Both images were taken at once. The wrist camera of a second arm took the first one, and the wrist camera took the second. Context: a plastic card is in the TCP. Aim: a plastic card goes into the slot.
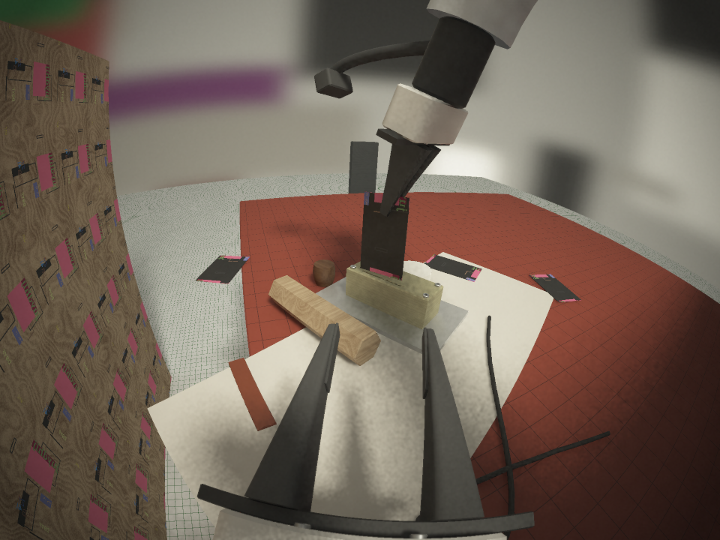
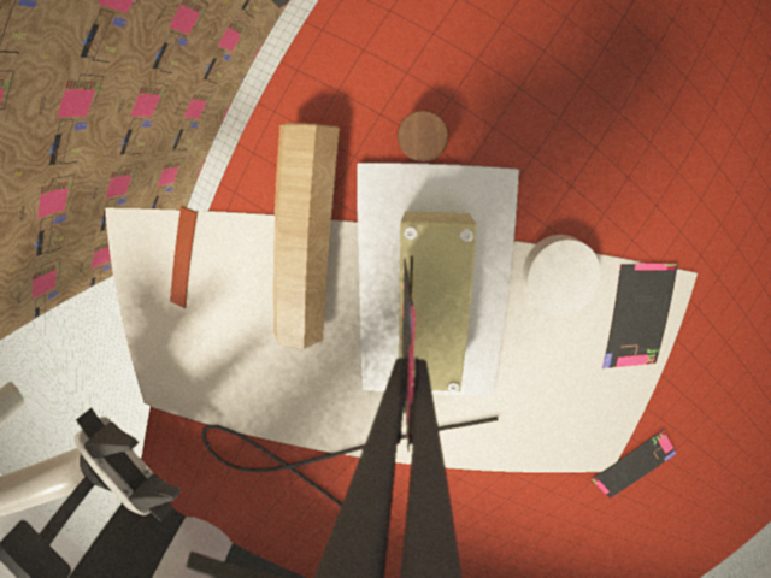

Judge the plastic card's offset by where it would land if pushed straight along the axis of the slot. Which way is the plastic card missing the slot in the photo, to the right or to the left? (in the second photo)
It's missing it to the left.
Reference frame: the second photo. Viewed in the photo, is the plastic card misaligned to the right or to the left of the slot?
Left
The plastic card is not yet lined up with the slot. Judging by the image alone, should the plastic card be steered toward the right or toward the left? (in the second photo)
Toward the right
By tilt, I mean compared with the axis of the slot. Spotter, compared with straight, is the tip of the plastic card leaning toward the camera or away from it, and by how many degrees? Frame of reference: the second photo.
Away from the camera, 5°
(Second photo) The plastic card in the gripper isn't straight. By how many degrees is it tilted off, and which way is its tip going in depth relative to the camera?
5°, tip away from the camera
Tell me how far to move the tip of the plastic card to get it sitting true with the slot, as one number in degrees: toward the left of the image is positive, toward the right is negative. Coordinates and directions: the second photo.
-5°
